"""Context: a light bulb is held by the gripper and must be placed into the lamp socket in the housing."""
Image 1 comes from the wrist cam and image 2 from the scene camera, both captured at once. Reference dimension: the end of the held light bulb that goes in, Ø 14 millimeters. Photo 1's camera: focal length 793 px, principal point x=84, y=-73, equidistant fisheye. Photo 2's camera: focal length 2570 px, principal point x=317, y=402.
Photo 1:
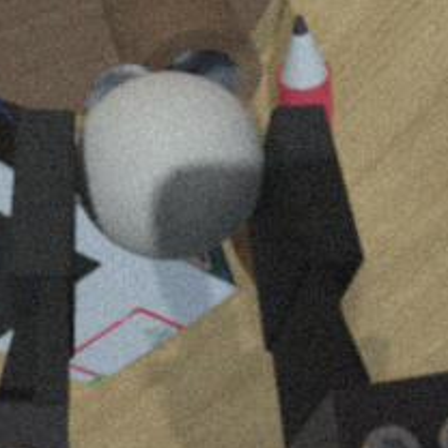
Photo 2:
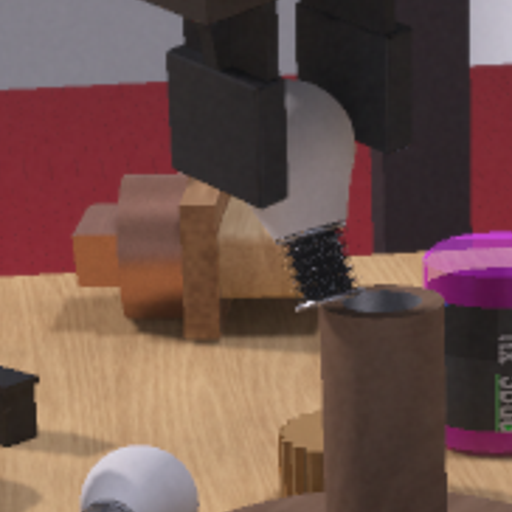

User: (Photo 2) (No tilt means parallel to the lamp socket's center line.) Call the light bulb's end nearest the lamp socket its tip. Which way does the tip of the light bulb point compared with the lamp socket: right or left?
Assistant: Right
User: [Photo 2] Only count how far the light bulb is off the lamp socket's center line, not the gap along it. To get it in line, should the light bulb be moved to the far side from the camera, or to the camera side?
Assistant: To the far side from the camera, 9 mm.
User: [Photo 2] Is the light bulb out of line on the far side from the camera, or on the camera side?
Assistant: On the camera side, 9 mm.
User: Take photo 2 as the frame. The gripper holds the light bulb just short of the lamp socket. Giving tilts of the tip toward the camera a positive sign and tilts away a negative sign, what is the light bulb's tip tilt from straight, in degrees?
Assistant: +16.1°
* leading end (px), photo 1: x=126, y=101
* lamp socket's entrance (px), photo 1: x=198, y=84
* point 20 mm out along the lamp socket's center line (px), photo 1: x=231, y=161
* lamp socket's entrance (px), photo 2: x=381, y=301
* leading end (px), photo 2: x=330, y=302
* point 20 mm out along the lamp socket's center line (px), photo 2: x=379, y=198
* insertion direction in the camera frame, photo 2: [0.03, 0.95, 0.31]
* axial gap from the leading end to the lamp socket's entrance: 2 mm
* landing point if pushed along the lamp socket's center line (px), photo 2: x=331, y=315
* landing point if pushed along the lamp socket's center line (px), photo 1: x=124, y=92
